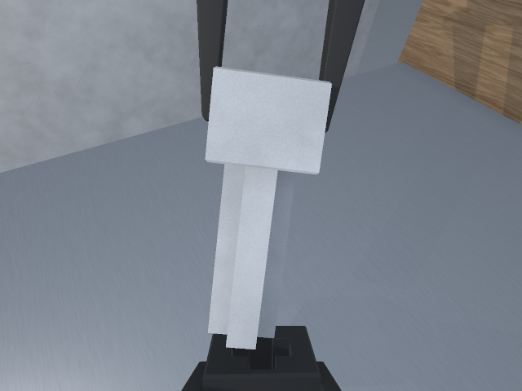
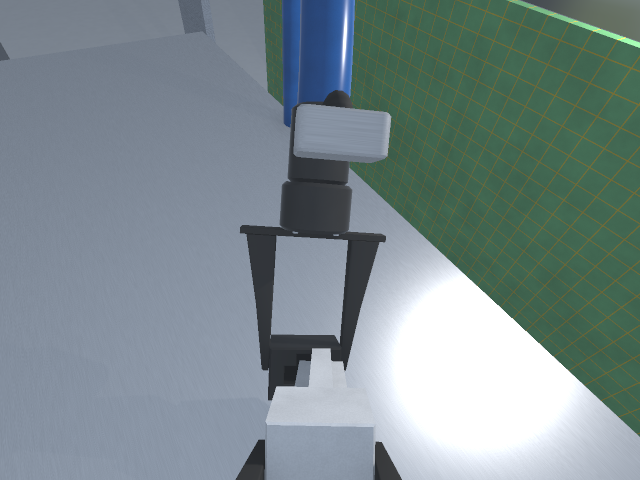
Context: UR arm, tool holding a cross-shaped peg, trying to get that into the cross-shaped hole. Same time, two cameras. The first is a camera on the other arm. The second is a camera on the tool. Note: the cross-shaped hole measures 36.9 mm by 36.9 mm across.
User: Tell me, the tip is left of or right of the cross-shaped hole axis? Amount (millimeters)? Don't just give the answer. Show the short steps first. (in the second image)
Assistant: Tip at (321,370), cross-shaped hole at (305,375)
Gap along the axis ≈ 20.8 mm
Pushed straight in, it lands at (318,361)
Its miss has a component of 16.2 px right
Scale that way ≈ 1.13 px/mm
Offset = 16.2 / 1.13 = 14.3 mm
Answer: 14.3 mm right
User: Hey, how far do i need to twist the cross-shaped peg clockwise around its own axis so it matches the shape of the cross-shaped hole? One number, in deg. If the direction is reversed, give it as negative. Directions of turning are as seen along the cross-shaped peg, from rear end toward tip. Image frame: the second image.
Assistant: 1
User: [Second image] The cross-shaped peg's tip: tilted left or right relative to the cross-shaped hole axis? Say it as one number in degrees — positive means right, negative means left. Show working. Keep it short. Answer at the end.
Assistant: Tip at (321,370)
50 mm back along its center line: (320,397)
If it were straight, that would be at (328,396)
The difference has a component of 8.1 px left
At about 1.45 px/mm, that's 8.1 / 1.45 = 5.6 mm
Its rear end leans asin(5.6 / 50) = 6° that way, so its tip points right
Answer: 6
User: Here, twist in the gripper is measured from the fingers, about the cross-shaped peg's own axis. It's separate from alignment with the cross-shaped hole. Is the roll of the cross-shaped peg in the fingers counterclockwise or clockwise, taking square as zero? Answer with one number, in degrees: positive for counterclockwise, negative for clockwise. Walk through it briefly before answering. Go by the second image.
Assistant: Across its tip, its midline runs from (299,369) to (342,370)
Square in the fingers, that would run from (299,369) to (342,370)
So it's rolled about 0°
Answer: 0
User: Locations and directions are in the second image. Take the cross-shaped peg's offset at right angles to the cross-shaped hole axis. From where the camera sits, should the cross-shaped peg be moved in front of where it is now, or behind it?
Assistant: behind
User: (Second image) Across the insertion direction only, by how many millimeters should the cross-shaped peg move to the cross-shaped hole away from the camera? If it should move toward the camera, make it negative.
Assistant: +8.7 mm
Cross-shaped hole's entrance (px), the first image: (261,346)
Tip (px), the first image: (241,327)
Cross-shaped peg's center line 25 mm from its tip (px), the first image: (246,286)
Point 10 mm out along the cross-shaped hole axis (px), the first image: (261,331)
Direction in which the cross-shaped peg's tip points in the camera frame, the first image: [-0.12, 0.98, 0.13]
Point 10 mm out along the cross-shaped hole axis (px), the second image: (305,379)
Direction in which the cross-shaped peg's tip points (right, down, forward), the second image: [0.01, -0.01, 1.00]
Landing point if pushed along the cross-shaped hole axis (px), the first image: (241,360)
